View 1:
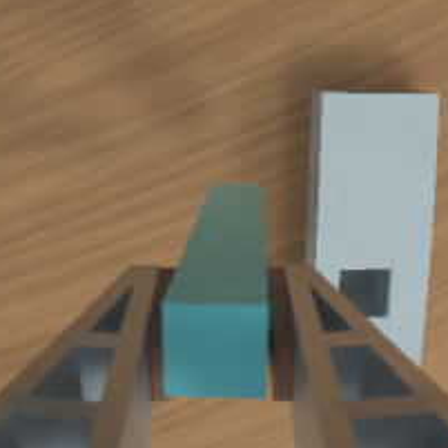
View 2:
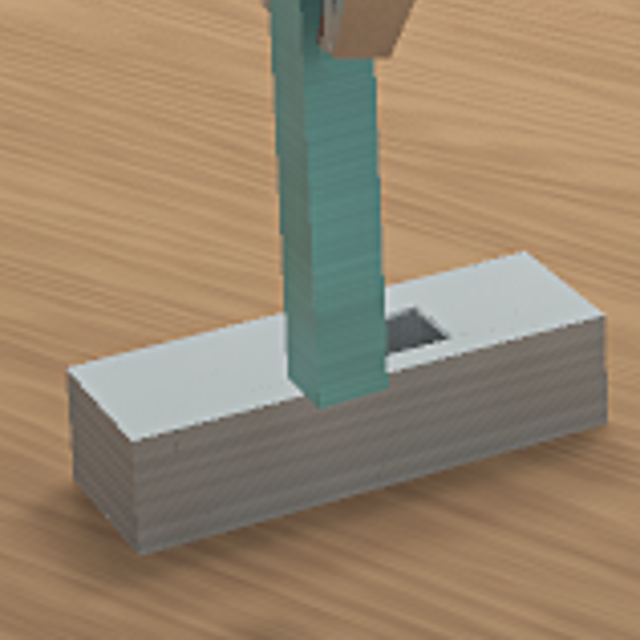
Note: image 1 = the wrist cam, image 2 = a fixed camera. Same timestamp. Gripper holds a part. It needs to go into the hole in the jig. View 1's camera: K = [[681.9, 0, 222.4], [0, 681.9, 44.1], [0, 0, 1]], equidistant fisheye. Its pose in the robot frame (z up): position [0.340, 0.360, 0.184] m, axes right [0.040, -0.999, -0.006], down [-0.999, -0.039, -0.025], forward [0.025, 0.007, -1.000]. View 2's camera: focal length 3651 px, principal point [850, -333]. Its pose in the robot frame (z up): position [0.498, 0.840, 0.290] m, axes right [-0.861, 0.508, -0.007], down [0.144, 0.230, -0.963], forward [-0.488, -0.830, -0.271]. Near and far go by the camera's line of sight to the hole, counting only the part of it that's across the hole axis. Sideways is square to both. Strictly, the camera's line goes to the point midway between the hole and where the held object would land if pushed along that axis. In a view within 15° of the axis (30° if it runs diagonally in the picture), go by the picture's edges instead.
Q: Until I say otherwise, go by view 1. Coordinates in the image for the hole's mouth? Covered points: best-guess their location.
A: [364, 293]
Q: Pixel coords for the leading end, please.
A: [236, 209]
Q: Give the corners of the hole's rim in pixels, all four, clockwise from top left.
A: [340, 270], [390, 269], [387, 316], [337, 318]
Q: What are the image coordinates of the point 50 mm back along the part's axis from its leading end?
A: [227, 272]
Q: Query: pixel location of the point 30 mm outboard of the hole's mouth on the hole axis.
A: [390, 338]
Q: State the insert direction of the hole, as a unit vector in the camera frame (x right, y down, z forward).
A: [0.01, 0.03, 1.00]
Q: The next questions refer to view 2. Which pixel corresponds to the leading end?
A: [337, 383]
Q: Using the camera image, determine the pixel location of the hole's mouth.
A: [396, 331]
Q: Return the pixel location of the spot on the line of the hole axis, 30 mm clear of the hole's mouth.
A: [389, 164]
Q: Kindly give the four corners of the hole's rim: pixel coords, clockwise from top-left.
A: [344, 326], [416, 308], [449, 337], [377, 356]
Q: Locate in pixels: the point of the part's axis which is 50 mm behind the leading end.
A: [324, 87]
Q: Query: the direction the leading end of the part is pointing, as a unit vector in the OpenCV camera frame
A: [0.00, 0.95, 0.31]
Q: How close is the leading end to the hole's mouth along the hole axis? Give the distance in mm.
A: 12 mm
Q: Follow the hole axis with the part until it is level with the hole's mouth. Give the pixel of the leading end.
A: [341, 450]
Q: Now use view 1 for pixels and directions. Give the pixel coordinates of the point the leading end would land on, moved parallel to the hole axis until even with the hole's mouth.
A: [235, 199]
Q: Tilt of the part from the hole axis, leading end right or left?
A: Right
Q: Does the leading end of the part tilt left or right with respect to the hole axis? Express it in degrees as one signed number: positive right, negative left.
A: 2
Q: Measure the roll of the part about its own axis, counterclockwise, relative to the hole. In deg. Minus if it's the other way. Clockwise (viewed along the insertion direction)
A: 1
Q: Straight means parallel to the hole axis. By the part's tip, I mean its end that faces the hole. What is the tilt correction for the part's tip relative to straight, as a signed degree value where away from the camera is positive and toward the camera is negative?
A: -2°
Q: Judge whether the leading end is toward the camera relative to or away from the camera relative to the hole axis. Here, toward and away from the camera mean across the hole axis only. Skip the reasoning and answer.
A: Toward
